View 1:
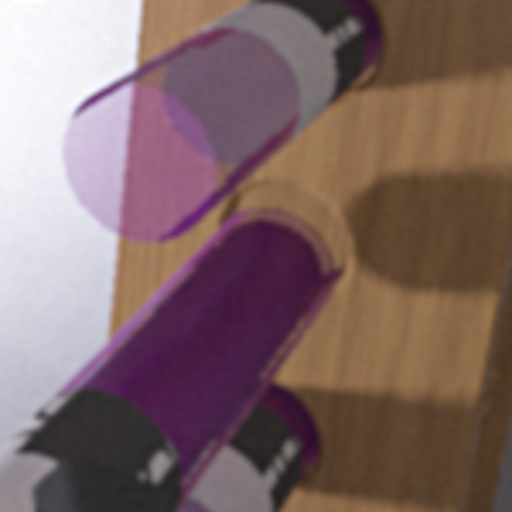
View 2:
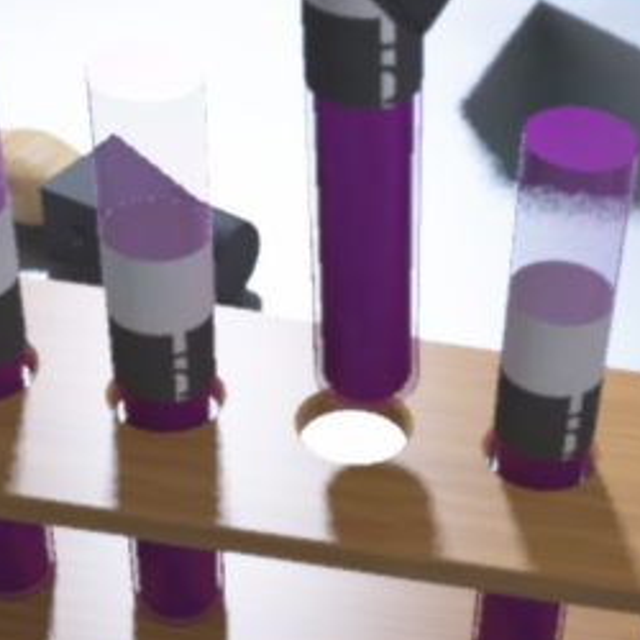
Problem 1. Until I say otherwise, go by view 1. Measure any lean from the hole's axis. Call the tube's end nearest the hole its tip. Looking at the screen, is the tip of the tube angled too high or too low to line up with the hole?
Too high

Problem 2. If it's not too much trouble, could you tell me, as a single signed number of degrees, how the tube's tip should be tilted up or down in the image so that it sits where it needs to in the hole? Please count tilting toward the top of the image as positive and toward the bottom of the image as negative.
-2°

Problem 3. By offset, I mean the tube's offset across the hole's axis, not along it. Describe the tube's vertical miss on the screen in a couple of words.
Too far up

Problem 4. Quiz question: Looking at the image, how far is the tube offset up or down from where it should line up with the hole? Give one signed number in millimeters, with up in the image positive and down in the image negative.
+1.7 mm

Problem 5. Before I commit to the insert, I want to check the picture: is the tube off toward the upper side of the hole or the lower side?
It's off toward the upper side in the picture.

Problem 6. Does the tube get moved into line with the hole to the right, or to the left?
left
